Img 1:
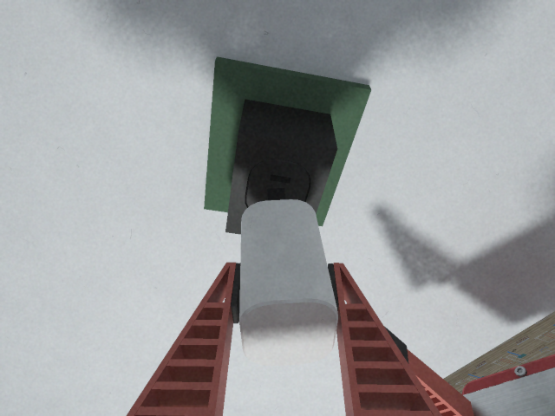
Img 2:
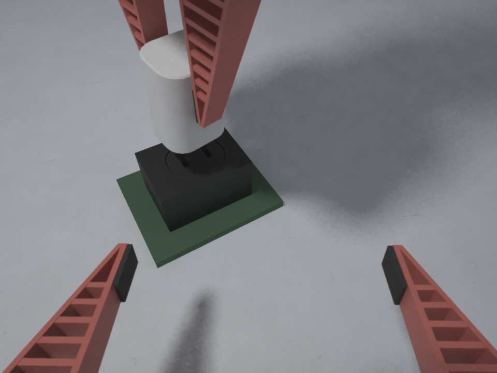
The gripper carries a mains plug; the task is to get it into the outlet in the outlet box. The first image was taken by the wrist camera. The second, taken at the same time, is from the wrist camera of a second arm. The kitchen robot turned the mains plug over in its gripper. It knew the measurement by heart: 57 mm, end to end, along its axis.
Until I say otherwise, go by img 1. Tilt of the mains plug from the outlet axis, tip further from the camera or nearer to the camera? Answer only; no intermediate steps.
Further
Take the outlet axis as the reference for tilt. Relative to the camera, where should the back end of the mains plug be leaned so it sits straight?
Away from the camera
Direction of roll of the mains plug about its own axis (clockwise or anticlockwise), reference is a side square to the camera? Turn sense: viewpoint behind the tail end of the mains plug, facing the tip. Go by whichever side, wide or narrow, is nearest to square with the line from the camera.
Clockwise
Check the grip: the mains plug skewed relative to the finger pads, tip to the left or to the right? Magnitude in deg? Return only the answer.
Left, 5 deg
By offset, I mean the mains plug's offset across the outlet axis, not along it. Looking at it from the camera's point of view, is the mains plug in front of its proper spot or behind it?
behind
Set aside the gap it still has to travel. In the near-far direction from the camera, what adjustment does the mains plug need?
Move it nearer the camera.
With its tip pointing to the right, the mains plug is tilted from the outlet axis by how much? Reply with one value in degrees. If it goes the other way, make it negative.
-5
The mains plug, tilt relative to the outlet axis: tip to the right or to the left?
Left
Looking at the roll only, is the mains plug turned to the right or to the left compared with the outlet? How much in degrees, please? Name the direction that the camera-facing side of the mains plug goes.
Left, 11 deg
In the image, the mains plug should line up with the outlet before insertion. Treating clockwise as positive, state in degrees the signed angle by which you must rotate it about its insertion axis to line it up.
+11°
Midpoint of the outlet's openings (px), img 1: [277, 192]
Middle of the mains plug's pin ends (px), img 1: [275, 202]
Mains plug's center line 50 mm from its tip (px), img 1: [287, 315]
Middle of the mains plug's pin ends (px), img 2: [190, 152]
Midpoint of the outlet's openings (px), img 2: [195, 156]
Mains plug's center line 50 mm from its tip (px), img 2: [185, 66]
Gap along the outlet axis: 4.0 mm
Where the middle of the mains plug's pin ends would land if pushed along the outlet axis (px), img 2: [191, 158]
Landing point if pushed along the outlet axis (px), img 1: [276, 196]
